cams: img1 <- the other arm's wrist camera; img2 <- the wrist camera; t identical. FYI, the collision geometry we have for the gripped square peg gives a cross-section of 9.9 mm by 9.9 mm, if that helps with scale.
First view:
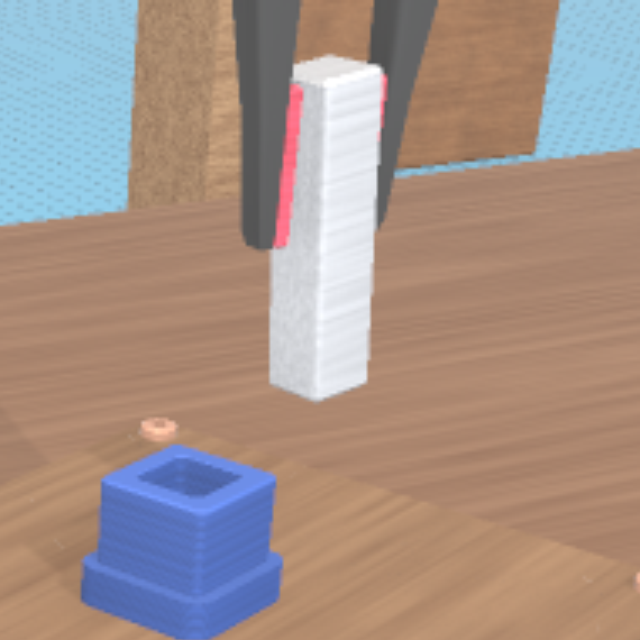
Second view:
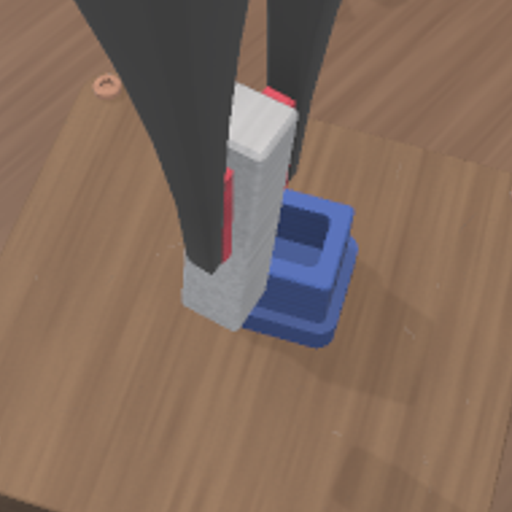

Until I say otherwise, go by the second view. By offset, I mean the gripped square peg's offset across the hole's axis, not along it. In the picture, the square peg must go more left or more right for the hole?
More right
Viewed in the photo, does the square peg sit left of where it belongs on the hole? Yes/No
Yes
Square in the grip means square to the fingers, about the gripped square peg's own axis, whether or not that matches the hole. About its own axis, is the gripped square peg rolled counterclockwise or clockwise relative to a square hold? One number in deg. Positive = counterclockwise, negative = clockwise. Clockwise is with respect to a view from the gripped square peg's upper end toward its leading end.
5
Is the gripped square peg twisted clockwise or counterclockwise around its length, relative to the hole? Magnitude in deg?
Clockwise, 13°
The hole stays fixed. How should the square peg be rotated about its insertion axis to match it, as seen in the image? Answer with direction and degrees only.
counterclockwise 13 degrees
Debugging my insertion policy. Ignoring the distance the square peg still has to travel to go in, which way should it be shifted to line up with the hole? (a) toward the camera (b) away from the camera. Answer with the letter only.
b
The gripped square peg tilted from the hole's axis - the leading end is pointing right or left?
Left
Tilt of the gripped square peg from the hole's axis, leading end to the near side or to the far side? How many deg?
Near side, 3°
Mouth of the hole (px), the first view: (189, 476)
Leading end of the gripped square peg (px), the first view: (317, 385)
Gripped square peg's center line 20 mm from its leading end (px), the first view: (322, 237)
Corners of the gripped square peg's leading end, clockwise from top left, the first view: (272, 386), (318, 369), (362, 385), (316, 402)
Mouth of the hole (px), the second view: (293, 233)
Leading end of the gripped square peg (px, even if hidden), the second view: (223, 296)
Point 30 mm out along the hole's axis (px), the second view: (307, 121)
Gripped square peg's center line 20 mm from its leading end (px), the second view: (233, 218)
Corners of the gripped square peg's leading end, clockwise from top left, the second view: (213, 264), (261, 289), (234, 330), (185, 304)
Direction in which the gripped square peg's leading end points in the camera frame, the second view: [-0.06, 0.49, 0.87]
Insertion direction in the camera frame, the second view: [0.00, 0.44, 0.90]
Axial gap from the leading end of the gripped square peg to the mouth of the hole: 8.7 mm
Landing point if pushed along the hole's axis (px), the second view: (223, 323)
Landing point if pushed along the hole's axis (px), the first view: (310, 447)
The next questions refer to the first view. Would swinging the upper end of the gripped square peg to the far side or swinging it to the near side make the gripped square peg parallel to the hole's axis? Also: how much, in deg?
Far side, 2°
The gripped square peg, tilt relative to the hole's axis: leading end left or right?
Right
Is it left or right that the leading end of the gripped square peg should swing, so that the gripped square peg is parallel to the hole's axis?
Left
